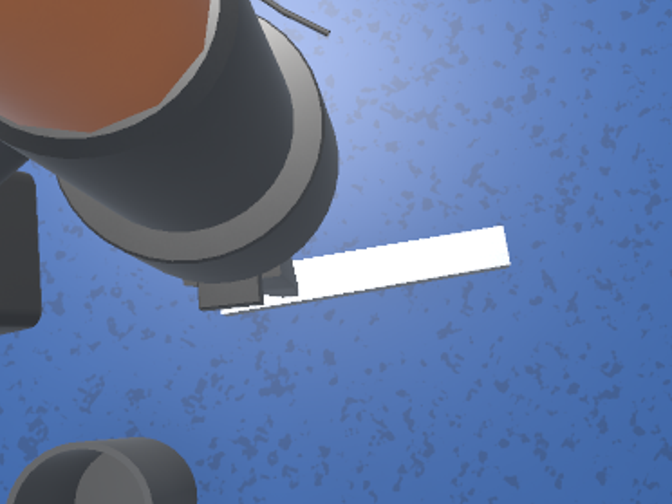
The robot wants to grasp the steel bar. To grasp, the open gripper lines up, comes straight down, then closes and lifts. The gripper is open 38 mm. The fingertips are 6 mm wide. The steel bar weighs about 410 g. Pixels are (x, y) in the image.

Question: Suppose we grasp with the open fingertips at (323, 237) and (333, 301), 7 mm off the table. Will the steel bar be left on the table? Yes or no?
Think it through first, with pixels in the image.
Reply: Way in: clear.
The fingers overlap it by 7 mm from their tips.
Width at the pads: 22 mm
Once gripped, the pads press on it head-on.
Weight: about 410 g
Center of mass: (364, 271), 21 mm horizontally from the middle of where it's gripped
The pads can hold that.
Answer: No
